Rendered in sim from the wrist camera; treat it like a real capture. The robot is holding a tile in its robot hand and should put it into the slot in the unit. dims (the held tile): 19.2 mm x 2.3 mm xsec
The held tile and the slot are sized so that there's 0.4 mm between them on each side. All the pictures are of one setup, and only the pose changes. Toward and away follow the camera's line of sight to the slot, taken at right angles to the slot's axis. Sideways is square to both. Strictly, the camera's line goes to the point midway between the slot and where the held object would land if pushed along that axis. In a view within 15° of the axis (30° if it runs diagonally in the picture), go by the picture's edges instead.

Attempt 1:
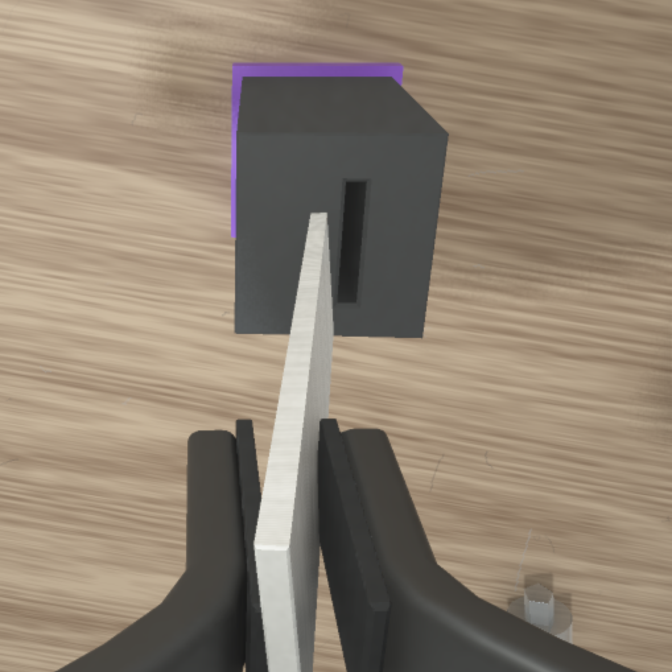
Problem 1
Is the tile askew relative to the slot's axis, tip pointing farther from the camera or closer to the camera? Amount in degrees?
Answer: 2° farther
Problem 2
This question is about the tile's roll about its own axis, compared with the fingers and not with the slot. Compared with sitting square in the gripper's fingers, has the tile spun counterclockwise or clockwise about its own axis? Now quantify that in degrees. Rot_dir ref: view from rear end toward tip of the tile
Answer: 6° counterclockwise
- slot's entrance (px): (351, 245)

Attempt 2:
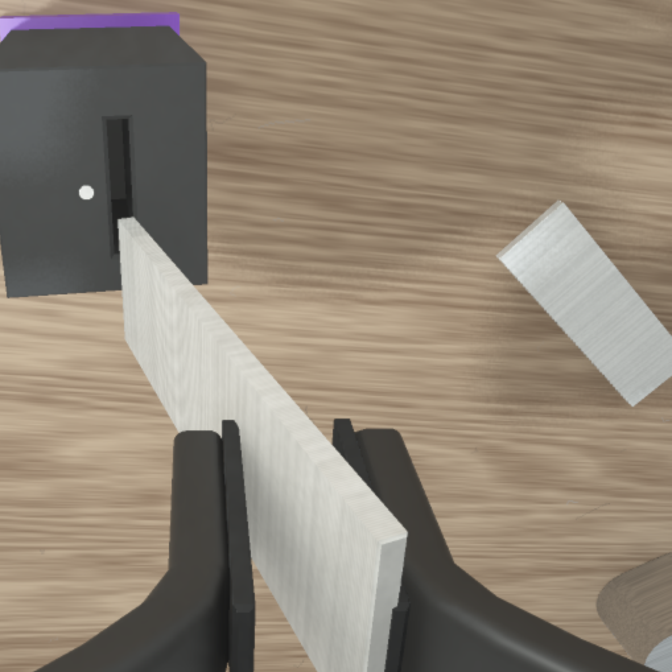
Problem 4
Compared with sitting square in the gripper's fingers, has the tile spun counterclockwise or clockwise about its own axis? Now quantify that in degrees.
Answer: 0°
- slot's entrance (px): (121, 190)

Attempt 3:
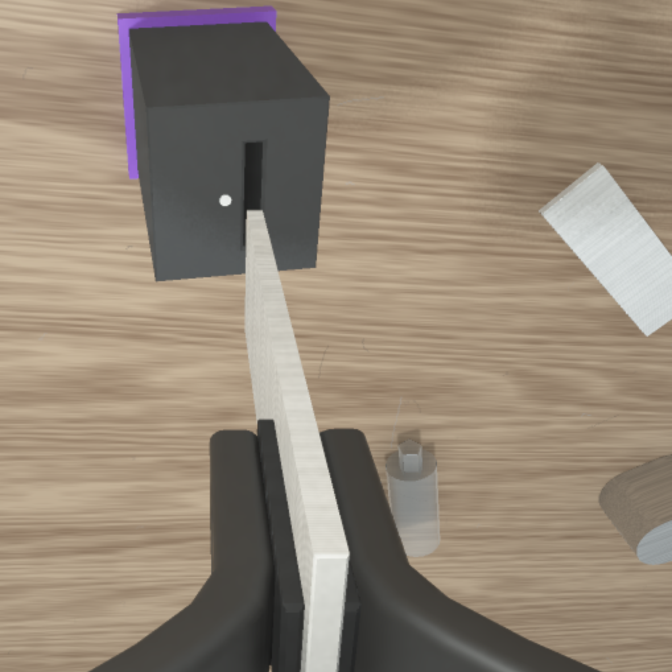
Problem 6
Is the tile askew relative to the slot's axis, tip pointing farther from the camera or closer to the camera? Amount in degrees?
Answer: 11° farther
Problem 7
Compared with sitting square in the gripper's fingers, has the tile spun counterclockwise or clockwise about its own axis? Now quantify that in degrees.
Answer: 0°
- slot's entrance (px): (253, 197)
